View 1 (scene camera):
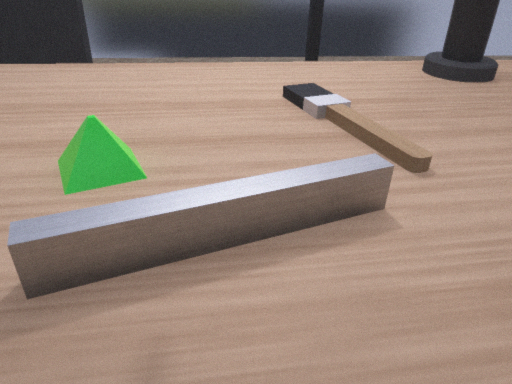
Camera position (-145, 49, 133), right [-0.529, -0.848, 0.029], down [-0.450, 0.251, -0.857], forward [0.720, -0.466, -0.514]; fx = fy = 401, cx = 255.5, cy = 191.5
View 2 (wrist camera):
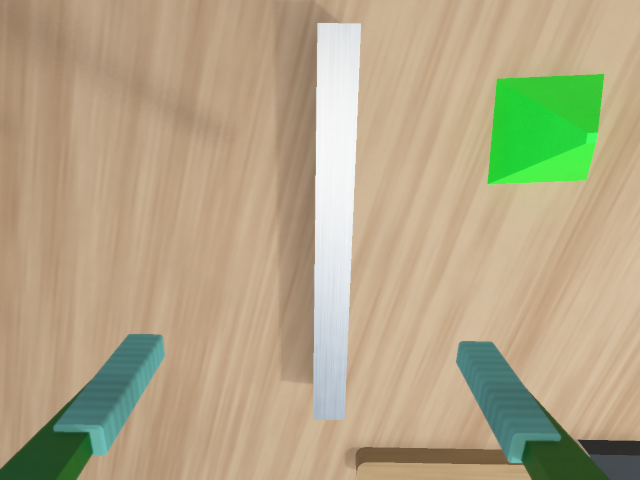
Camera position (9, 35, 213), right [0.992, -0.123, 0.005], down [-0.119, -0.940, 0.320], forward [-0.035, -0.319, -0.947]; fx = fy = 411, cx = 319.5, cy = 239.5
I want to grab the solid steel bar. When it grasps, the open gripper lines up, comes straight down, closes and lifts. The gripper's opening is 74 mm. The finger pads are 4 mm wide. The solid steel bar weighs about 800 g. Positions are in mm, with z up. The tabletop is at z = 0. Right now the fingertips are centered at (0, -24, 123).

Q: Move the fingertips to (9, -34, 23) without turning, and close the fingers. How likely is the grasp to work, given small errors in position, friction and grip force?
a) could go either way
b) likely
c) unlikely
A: b
